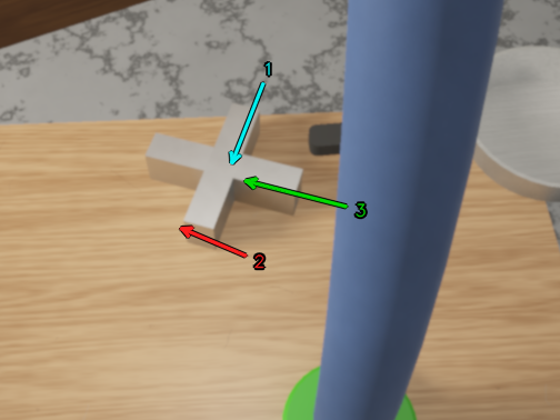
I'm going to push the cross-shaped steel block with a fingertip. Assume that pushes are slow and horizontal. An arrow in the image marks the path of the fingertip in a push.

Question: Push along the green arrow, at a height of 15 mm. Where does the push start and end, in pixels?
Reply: From (345, 206) to (246, 181)

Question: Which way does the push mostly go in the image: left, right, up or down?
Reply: left

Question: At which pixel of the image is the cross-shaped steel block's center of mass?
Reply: (224, 174)

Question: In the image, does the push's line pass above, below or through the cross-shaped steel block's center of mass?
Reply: Through it

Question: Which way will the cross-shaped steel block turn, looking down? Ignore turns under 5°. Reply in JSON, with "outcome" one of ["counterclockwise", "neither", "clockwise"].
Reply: {"outcome": "neither"}
